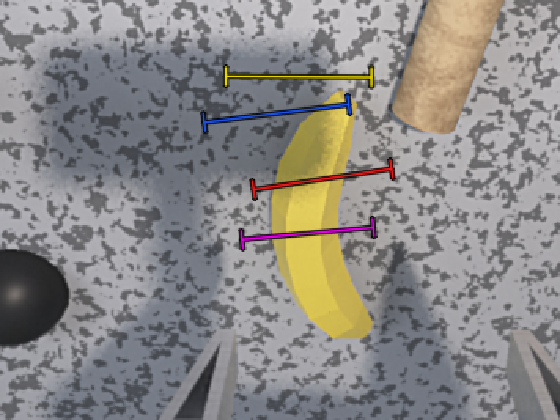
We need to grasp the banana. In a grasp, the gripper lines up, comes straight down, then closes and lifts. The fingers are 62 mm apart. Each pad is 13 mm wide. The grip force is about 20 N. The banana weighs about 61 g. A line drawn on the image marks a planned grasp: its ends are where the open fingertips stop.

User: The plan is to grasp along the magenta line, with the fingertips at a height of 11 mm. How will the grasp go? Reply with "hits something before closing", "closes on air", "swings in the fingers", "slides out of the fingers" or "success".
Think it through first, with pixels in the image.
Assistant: Open fingertips: (242, 239) and (373, 227)
Way in: clear.
The fingers overlap it by 16 mm from their tips.
Width at the pads: 31 mm
Once gripped, the pads press on it head-on.
Weight: about 61 g
Center of mass: (317, 234), 6 mm horizontally from the middle of where it's gripped
The pads can hold that.
Answer: success
